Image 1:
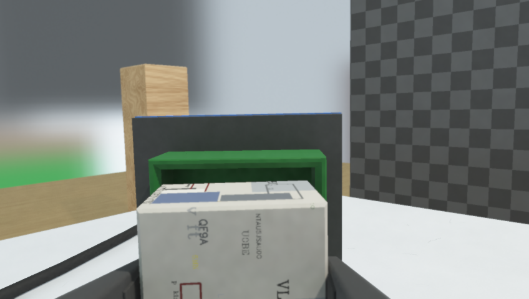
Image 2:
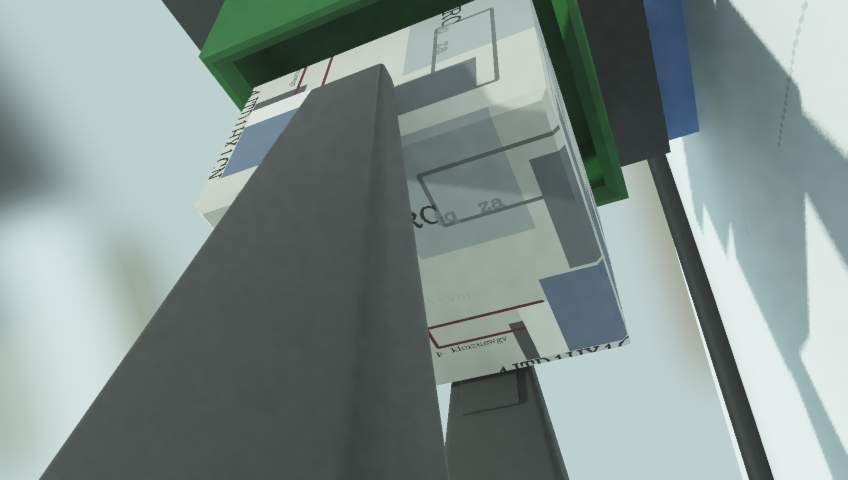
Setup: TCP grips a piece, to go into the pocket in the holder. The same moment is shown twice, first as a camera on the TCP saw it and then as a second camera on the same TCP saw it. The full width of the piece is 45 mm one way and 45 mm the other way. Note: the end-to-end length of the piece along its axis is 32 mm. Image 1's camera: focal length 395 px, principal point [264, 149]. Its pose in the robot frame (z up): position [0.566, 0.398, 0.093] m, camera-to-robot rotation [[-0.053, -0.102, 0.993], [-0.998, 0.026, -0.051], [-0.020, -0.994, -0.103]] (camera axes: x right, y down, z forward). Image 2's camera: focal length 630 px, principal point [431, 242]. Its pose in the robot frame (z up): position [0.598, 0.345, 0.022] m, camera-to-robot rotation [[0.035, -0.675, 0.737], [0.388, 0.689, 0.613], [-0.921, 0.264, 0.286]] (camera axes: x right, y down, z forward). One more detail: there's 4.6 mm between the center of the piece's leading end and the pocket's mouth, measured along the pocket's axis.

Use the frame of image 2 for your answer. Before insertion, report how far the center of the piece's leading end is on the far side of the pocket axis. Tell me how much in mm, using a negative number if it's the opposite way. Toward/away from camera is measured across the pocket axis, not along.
-0.2

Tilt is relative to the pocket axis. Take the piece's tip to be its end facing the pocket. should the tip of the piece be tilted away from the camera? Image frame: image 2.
no

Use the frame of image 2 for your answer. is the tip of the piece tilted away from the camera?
yes

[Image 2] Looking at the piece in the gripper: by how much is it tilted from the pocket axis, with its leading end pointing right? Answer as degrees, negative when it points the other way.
+2

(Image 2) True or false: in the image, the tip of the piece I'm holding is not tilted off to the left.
True

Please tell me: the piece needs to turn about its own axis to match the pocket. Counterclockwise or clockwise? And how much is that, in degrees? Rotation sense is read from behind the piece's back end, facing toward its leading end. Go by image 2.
0°

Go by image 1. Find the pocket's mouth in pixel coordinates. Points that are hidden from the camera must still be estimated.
[238, 245]

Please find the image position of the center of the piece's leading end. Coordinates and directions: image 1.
[237, 251]

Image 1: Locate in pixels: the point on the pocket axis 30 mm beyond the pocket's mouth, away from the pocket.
[226, 285]

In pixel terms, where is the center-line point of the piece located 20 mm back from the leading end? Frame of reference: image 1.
[236, 278]

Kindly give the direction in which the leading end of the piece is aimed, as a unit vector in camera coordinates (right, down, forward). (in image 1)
[-0.06, -0.10, 0.99]

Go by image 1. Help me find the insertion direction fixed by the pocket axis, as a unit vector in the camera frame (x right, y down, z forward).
[0.04, -0.10, 0.99]

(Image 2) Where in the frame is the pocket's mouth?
[435, 135]

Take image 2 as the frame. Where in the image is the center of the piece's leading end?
[438, 151]

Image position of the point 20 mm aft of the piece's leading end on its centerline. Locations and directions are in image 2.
[433, 228]

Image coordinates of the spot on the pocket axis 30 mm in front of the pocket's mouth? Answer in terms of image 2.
[436, 264]

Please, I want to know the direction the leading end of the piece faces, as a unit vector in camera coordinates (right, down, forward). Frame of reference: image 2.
[0.04, -0.67, 0.74]

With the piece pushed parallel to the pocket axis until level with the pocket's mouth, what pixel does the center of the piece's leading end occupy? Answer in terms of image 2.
[437, 135]

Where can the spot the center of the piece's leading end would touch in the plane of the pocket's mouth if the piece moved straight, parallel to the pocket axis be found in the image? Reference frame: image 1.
[238, 246]
